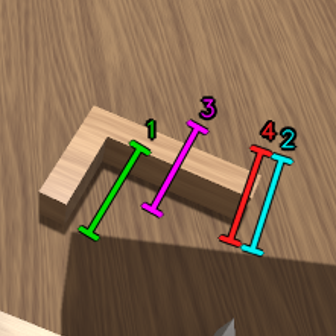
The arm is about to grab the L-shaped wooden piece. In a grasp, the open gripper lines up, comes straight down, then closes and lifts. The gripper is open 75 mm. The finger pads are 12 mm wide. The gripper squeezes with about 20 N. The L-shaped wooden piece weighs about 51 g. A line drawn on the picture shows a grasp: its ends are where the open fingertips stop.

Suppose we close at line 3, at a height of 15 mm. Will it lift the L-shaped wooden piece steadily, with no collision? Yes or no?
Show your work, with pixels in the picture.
Open fingertips: (152, 210) and (197, 127)
Way in: clear.
The fingers overlap it by 12 mm from their tips.
Width at the pads: 18 mm
Once gripped, the pads press on it head-on.
Weight: about 51 g
Center of mass: (133, 166), 28 mm horizontally from the middle of where it's gripped
The pads can hold that.
Answer: Yes
